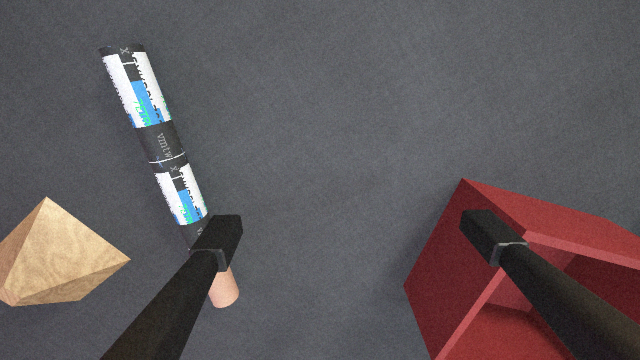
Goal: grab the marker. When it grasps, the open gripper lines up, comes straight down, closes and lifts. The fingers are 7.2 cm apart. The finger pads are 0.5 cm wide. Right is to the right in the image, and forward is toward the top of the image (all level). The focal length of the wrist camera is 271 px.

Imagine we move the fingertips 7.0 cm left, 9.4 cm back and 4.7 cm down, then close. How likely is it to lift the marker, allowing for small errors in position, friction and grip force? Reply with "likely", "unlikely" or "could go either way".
unlikely

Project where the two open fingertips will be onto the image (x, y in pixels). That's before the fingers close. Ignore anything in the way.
(166, 310) and (281, 307)

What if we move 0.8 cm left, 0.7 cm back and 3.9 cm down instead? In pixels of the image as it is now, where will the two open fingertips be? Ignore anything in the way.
(248, 192) and (401, 188)

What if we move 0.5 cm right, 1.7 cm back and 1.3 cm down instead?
(268, 242) and (447, 238)
